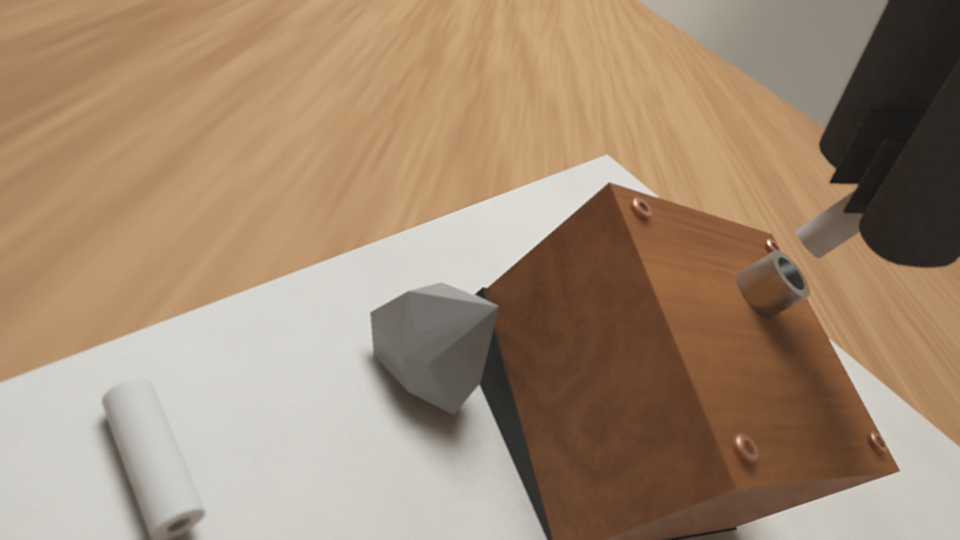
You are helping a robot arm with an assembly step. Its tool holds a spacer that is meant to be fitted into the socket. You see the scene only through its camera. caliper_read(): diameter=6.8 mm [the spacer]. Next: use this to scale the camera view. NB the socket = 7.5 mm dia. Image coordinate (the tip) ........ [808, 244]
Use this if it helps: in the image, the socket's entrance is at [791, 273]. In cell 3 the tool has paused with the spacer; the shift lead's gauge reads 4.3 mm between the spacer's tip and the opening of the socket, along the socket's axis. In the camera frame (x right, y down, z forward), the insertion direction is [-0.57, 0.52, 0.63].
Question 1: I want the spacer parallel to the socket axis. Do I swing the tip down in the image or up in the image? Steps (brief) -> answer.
Tip at [808, 244]
10 mm back along its center line: [855, 212]
If it were straight, that would be at [855, 214]
The difference has a component of 2.6 px up in the image
At about 5.56 px/mm, that's 2.6 / 5.56 = 0.5 mm
Its tail end leans asin(0.5 / 10) = 3° that way, so its tip points down in the image
=> up
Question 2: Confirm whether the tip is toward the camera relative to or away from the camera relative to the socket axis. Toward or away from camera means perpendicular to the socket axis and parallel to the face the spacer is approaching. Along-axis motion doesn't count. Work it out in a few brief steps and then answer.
Tip at [808, 244], socket at [791, 273]
Gap along the axis ≈ 4.3 mm
Pushed straight in, it lands at [788, 256]
Its miss has a component of 8.1 px away from the camera
Scale that way ≈ 1.8 px/mm
Offset = 8.1 / 1.8 = 4.5 mm
=> away
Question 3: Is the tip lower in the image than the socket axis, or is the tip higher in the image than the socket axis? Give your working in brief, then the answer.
Tip at [808, 244], socket at [791, 273]
Gap along the axis ≈ 4.3 mm
Pushed straight in, it lands at [788, 256]
Its miss has a component of 16.1 px up in the image
Scale that way ≈ 5.28 px/mm
Offset = 16.1 / 5.28 = 3.0 mm
=> higher
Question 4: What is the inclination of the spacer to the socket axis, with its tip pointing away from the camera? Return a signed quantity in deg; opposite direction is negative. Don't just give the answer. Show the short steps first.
Tip at [808, 244]
10 mm back along its center line: [855, 212]
If it were straight, that would be at [855, 214]
The difference has a component of 1.3 px away from the camera
At about 1.41 px/mm, that's 1.3 / 1.41 = 0.9 mm
Its tail end leans asin(0.9 / 10) = 5° that way, so its tip points toward the camera
=> -5
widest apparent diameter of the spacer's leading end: 36 px
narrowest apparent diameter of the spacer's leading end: 8 px
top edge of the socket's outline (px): [779, 257]
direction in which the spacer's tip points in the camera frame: [-0.60, 0.58, 0.55]
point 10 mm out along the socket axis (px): [838, 245]
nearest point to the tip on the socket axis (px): [811, 261]
